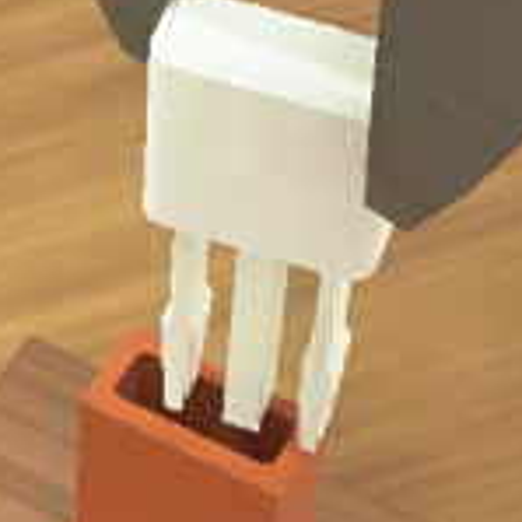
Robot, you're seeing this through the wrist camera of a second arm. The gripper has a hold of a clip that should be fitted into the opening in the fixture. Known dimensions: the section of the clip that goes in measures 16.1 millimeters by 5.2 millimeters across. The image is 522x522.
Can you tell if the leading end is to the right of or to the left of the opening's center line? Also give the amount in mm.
4.0 mm right
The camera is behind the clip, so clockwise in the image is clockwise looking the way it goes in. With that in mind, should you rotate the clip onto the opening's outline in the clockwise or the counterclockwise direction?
Rotate it in the clockwise direction.
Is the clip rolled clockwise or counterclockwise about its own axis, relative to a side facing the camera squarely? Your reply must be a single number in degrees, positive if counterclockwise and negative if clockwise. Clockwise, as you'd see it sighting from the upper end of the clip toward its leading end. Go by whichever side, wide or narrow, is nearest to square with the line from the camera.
-14
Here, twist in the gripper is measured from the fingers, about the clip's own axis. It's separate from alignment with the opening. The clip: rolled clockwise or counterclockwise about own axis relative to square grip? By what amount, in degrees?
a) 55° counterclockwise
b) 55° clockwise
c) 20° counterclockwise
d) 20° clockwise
c
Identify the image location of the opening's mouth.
[204, 407]
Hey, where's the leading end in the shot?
[248, 407]
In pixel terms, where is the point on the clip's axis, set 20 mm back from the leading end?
[262, 270]
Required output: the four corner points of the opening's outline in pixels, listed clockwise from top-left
[140, 348], [300, 423], [270, 468], [109, 392]
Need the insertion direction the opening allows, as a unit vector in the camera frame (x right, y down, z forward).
[-0.01, 0.50, 0.87]
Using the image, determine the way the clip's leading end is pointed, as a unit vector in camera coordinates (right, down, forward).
[0.00, 0.50, 0.87]
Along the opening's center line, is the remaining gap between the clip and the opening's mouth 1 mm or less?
Yes
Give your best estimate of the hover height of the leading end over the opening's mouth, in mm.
0.2
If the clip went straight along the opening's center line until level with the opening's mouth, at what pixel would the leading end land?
[248, 408]
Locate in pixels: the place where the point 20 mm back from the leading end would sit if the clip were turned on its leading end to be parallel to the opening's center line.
[264, 270]
